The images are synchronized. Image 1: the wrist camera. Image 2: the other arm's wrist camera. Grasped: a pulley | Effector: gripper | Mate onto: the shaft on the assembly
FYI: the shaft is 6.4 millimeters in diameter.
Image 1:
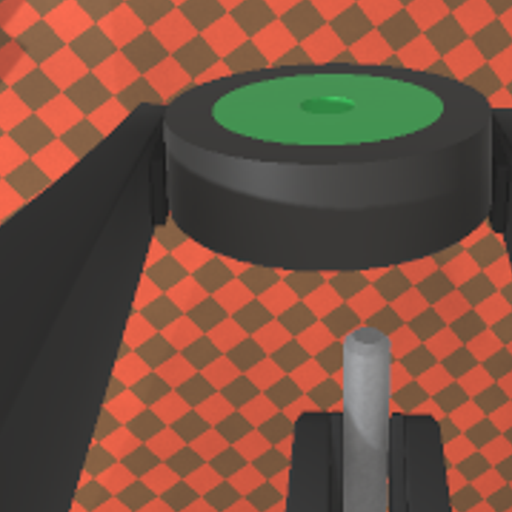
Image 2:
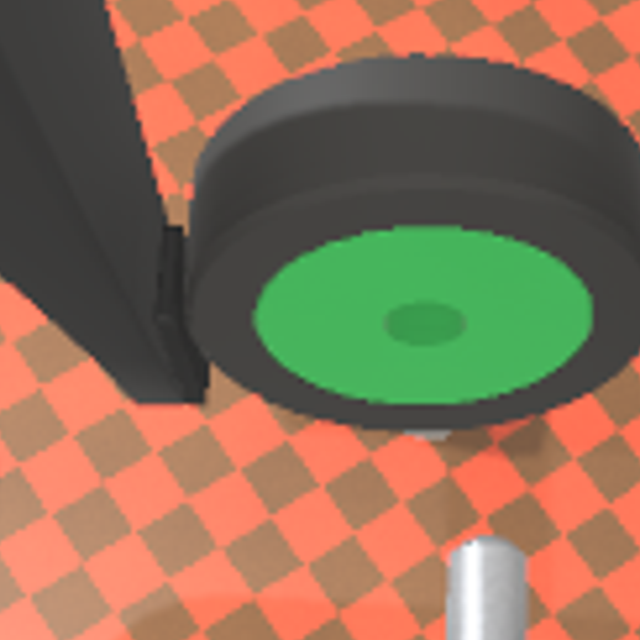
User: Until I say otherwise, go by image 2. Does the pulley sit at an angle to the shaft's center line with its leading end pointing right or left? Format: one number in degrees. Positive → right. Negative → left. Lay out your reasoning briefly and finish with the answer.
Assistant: Leading end at (424, 324)
10 mm back along its center line: (423, 229)
If it were straight, that would be at (426, 227)
The difference has a component of 3.5 px left
At about 11.23 px/mm, that's 3.5 / 11.23 = 0.3 mm
Its rear end leans asin(0.3 / 10) = 2° that way, so its leading end points right
Answer: 2
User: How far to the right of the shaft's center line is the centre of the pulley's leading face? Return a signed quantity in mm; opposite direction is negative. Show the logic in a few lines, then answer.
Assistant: Leading end at (424, 324), shaft at (487, 545)
Gap along the axis ≈ 20.1 mm
Pushed straight on, it lands at (420, 540)
Its miss has a component of 66.6 px left
Scale that way ≈ 12.37 px/mm
Offset = 66.6 / 12.37 = 5.4 mm
Answer: -5.4
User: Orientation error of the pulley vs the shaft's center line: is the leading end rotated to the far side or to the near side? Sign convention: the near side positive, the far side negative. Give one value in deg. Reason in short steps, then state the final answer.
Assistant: Leading end at (424, 324)
10 mm back along its center line: (423, 229)
If it were straight, that would be at (426, 227)
The difference has a component of 1.3 px to the far side
At about 6.24 px/mm, that's 1.3 / 6.24 = 0.2 mm
Its rear end leans asin(0.2 / 10) = 1° that way, so its leading end points to the near side
Answer: 1
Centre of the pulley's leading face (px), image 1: (329, 199)
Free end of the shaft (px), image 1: (367, 335)
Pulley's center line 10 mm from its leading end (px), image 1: (328, 125)
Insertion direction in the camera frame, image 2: [0.00, 0.87, -0.49]
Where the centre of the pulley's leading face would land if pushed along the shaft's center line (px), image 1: (327, 339)
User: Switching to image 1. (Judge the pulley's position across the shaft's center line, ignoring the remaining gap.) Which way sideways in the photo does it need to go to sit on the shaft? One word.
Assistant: right
